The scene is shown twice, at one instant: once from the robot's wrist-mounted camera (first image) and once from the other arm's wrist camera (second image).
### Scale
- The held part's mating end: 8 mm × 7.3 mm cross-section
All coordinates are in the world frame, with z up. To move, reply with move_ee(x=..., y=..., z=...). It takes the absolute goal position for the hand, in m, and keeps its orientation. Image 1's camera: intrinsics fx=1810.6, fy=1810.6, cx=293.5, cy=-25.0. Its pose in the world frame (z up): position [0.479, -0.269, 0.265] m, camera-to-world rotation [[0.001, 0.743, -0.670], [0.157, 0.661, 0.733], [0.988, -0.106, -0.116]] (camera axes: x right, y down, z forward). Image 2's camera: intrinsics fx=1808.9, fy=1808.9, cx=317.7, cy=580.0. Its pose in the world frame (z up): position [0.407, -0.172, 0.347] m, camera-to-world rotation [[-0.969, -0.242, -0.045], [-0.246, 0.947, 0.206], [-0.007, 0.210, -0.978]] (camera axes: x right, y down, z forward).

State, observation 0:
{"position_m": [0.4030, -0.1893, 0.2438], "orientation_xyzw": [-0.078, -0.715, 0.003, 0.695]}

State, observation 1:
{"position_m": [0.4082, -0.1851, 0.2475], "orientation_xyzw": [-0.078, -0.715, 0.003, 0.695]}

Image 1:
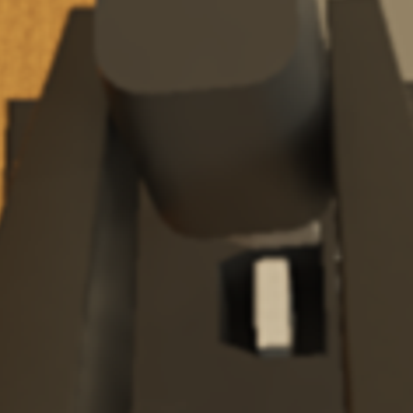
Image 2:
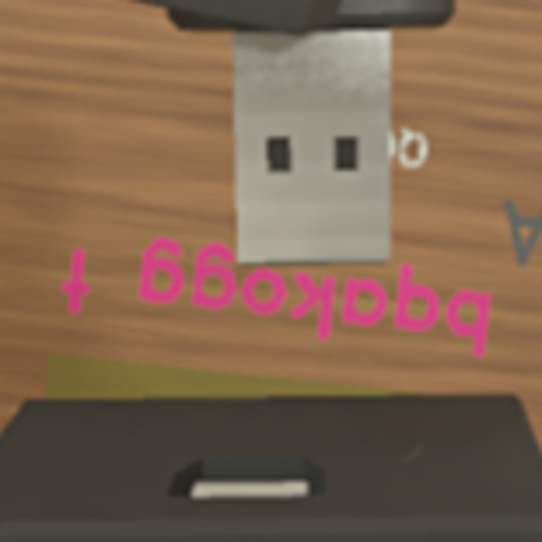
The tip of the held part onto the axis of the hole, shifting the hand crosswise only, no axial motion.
move_ee(x=0.4119, y=-0.1841, z=0.2475)
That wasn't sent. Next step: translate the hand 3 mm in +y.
move_ee(x=0.4082, y=-0.1821, z=0.2475)
